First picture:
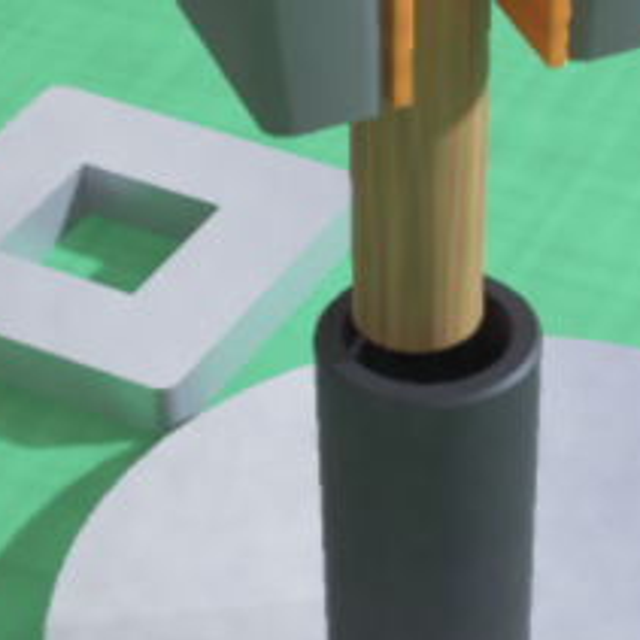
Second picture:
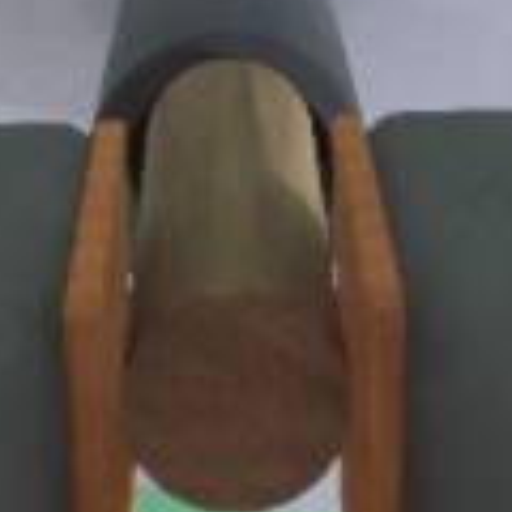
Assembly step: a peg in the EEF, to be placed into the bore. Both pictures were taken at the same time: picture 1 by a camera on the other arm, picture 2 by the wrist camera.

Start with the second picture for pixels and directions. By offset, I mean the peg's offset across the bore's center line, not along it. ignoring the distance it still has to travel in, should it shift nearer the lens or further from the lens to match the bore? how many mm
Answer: further from the lens, 2.0 mm
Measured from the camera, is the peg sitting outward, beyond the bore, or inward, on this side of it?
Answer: Inward
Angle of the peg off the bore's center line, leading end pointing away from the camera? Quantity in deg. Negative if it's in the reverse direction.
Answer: -2
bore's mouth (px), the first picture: [427, 330]
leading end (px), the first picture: [416, 309]
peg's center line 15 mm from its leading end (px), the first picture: [418, 118]
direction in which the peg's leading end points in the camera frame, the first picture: [0.02, 0.62, 0.78]
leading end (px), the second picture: [230, 138]
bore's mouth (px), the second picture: [229, 174]
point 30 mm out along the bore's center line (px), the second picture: [234, 403]
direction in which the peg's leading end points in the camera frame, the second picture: [-0.03, -0.14, 0.99]
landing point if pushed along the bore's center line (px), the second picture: [230, 137]
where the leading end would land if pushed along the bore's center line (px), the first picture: [416, 313]
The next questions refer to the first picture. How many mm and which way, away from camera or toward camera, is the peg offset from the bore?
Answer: 1.9 mm away from the camera.
